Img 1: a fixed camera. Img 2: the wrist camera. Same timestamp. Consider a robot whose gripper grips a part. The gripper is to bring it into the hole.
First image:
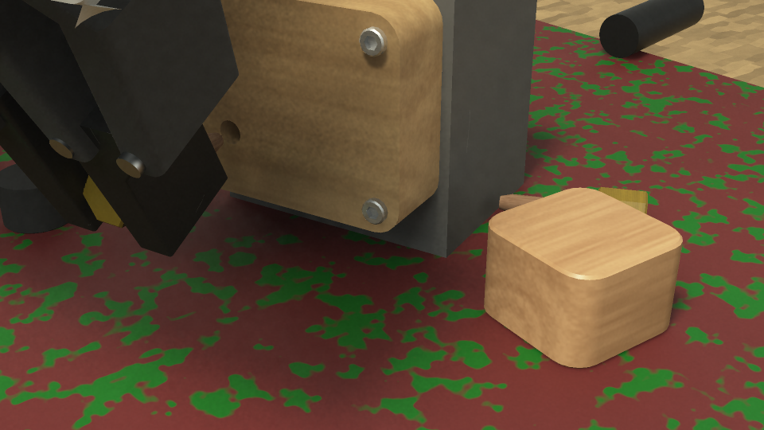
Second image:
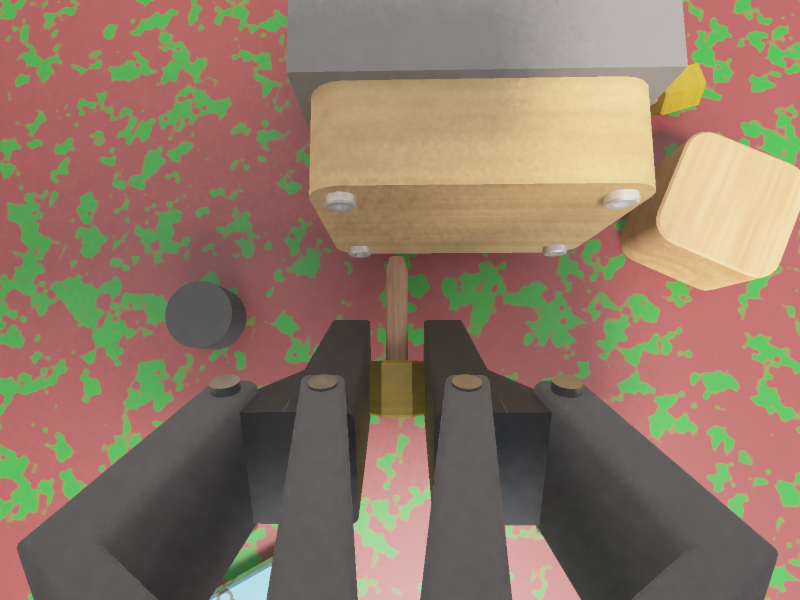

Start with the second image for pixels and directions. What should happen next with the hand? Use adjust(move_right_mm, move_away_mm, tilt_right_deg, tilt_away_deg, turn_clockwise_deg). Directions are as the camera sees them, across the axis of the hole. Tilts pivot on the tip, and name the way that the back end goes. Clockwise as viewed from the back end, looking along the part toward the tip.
adjust(0.0, -0.1, 0, 0, 0)
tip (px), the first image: (217, 139)
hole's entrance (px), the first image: (230, 132)
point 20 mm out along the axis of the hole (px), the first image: (169, 164)
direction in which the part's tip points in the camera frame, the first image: [0.51, -0.41, 0.76]
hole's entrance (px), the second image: (396, 238)
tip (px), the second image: (396, 257)
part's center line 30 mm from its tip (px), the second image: (397, 394)
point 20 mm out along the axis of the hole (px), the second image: (396, 327)
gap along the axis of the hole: 4.4 mm
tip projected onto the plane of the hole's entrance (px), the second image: (396, 238)
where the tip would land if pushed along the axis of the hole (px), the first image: (230, 132)
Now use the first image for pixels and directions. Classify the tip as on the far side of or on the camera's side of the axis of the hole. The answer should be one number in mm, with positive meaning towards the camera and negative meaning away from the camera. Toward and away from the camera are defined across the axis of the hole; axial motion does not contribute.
0.0
